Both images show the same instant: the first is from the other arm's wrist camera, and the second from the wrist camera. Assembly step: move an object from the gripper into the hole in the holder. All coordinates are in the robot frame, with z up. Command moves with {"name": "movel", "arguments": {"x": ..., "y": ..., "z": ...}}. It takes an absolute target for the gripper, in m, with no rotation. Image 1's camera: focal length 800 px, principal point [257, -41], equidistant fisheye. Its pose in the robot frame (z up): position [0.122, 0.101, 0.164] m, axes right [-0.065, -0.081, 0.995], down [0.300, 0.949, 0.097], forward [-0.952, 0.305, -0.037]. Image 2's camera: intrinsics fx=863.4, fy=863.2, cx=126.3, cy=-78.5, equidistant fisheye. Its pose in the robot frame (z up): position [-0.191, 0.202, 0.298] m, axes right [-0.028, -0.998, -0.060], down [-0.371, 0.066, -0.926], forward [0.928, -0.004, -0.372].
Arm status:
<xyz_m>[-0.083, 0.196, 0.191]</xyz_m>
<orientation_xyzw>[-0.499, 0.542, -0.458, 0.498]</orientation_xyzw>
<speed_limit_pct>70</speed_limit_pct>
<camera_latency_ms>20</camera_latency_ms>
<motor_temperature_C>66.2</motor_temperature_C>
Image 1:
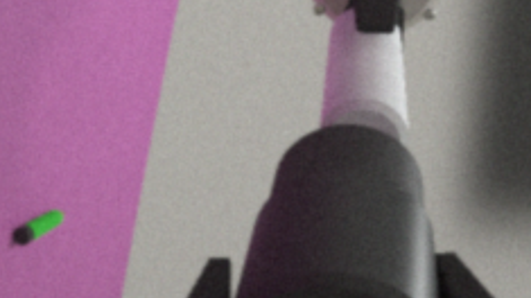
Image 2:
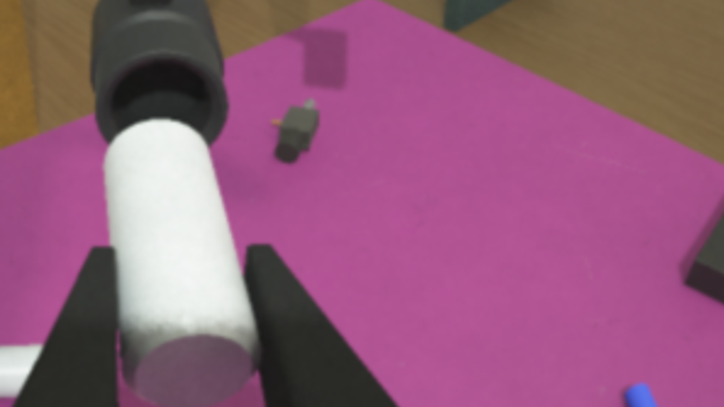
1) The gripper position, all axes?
[-0.083, 0.196, 0.191]
